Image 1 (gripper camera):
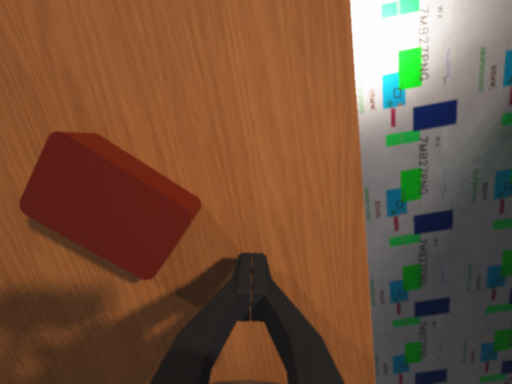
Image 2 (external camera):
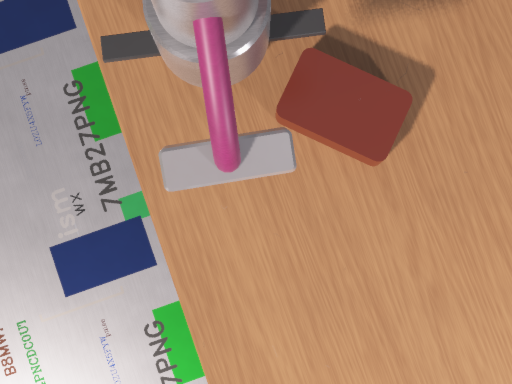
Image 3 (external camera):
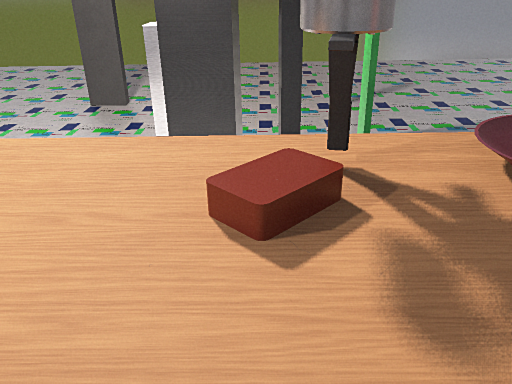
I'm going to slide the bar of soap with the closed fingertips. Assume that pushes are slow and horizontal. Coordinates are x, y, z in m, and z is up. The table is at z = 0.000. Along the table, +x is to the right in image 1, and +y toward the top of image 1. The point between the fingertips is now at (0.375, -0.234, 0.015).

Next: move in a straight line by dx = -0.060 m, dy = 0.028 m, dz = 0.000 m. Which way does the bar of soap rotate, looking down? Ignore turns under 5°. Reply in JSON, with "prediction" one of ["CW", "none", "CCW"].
{"prediction": "none"}
